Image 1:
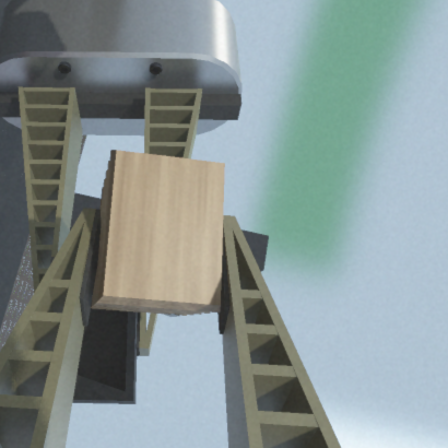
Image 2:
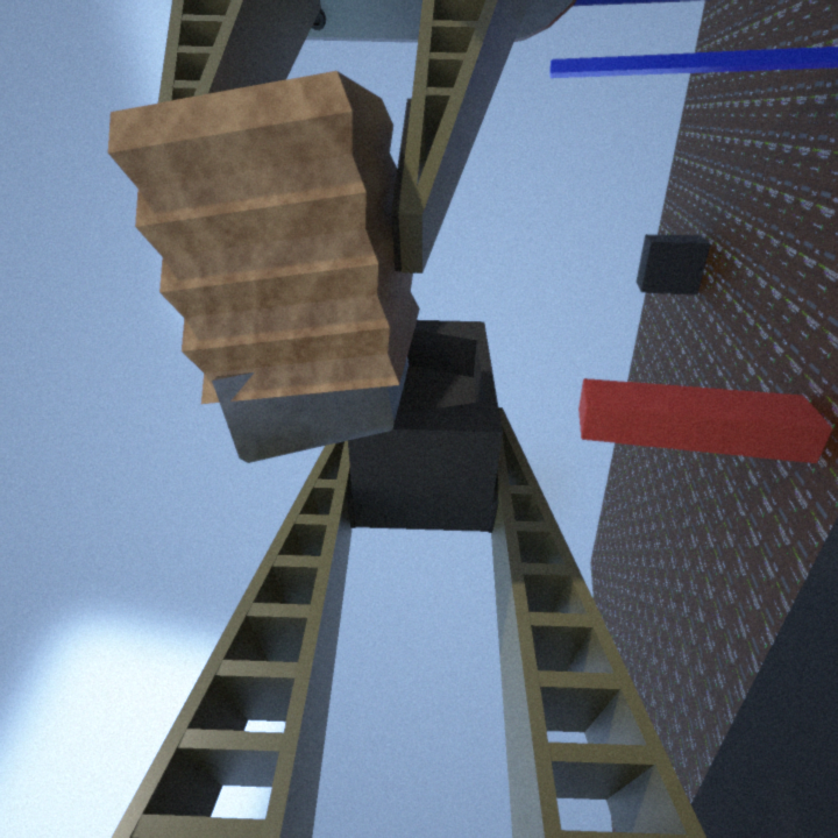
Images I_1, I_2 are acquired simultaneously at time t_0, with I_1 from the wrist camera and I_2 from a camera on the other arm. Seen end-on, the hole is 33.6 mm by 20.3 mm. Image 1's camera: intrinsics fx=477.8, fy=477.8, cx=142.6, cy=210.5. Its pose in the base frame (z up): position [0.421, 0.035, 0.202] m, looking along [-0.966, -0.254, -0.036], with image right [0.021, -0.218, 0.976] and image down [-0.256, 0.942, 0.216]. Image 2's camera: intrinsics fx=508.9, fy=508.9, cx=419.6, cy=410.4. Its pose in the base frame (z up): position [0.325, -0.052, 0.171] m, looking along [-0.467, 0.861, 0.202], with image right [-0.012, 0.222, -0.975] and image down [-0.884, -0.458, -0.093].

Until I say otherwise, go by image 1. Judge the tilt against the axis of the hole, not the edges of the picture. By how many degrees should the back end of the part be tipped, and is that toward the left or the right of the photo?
9°, toward the left.
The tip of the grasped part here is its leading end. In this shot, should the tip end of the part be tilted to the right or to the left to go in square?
It should be tilted to the right.
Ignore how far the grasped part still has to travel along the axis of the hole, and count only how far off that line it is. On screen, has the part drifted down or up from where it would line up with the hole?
Up
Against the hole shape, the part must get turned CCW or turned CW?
CCW
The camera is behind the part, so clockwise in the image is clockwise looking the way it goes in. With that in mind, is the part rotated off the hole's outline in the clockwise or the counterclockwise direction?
It's rotated off in the clockwise direction.
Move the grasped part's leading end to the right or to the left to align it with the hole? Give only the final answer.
Left
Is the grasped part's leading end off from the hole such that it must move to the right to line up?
No
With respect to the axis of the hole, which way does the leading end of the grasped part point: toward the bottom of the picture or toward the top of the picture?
Up
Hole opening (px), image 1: (89, 324)
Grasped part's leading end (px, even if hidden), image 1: (138, 255)
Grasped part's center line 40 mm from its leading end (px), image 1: (167, 225)
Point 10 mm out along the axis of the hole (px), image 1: (85, 317)
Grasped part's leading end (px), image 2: (341, 404)
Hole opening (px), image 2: (426, 366)
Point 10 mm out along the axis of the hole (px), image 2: (427, 317)
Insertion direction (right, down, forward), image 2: [-0.02, 0.80, 0.60]
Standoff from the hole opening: 4.2 mm
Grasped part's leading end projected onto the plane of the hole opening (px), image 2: (343, 425)
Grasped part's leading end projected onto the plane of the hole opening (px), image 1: (139, 259)
